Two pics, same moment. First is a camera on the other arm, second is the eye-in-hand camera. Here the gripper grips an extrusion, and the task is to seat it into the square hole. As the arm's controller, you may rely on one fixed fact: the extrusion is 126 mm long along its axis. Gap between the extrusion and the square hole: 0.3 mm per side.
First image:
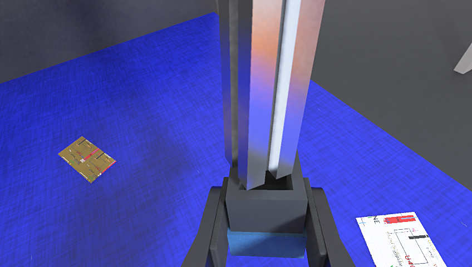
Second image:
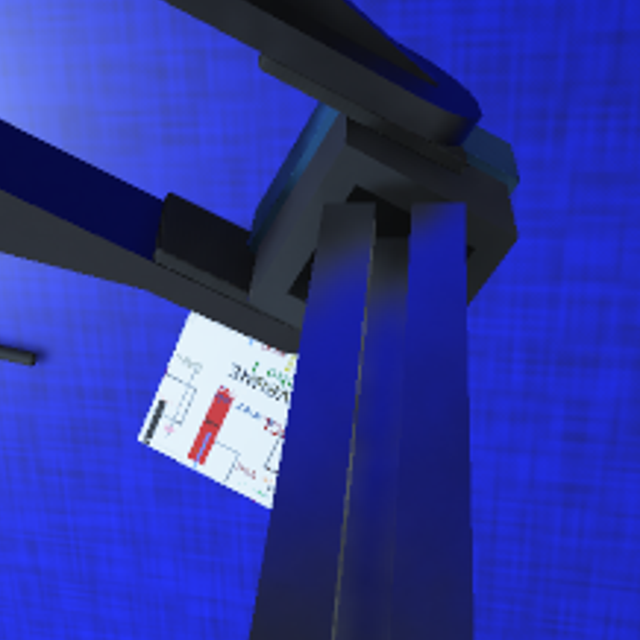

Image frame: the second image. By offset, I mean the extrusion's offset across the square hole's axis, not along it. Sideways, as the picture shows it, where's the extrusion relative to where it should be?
Too far right
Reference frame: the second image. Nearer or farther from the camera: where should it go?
farther
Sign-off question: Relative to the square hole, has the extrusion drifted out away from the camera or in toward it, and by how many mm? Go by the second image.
In toward the camera, 2.6 mm
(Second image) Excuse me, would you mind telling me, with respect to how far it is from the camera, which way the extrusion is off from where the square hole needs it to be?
Too near the camera
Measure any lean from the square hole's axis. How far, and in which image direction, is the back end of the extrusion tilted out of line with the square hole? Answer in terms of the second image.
2° to the left
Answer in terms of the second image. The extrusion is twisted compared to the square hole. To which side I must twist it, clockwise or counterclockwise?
Clockwise
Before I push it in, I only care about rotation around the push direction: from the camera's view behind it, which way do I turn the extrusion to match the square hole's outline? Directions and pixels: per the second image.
Clockwise
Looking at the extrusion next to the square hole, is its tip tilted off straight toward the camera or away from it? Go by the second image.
Its tip is tilted off toward the camera.
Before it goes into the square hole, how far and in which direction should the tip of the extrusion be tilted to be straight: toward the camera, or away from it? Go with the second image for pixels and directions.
4° away from the camera
